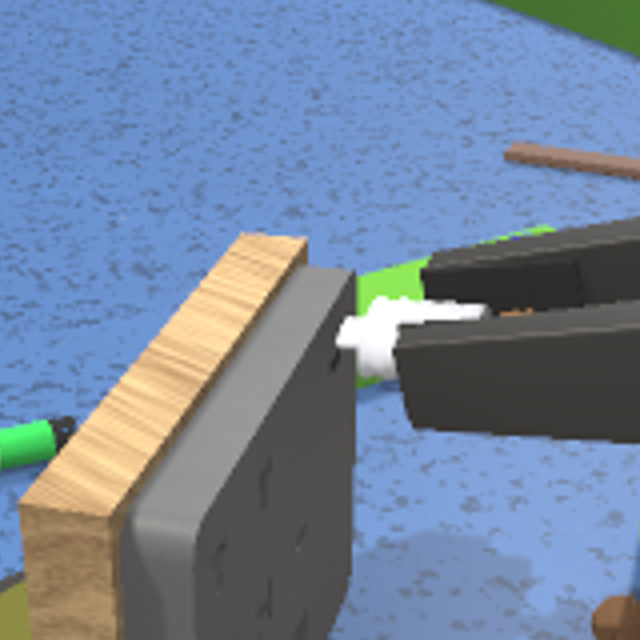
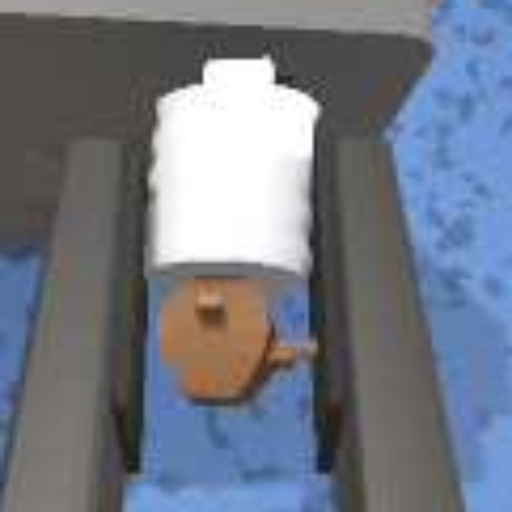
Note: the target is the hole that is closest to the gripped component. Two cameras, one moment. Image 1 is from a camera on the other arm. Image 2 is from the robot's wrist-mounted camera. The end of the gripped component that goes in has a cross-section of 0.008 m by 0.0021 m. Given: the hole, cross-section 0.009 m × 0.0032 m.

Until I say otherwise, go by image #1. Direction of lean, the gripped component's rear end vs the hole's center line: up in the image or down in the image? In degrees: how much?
Up, 1 deg

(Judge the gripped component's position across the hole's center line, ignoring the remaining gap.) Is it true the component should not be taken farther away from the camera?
No

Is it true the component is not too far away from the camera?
Yes

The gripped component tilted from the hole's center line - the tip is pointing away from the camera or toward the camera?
Away

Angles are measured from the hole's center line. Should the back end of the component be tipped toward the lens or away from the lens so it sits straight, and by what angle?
Away from the lens, 7°

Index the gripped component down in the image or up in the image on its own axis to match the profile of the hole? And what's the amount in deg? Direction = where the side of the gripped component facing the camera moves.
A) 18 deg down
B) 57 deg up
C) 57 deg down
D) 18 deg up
D

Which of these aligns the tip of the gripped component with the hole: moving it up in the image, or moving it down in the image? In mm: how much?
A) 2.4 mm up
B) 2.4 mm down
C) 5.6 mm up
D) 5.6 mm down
D

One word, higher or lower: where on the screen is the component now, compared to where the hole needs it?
higher
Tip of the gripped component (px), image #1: (340, 334)
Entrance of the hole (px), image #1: (334, 363)
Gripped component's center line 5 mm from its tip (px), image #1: (366, 336)
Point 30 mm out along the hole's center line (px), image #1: (489, 380)
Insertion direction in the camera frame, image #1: [-0.92, -0.09, 0.39]
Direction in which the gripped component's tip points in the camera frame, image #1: [-0.86, -0.06, 0.50]
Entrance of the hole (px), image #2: (257, 80)
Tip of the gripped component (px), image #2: (240, 63)
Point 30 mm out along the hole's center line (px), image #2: (266, 321)
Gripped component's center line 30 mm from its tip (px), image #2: (221, 310)
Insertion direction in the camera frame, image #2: [-0.02, -0.91, 0.41]
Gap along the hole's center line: 2.0 mm
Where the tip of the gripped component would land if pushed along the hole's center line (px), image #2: (239, 47)
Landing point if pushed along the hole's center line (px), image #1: (330, 333)
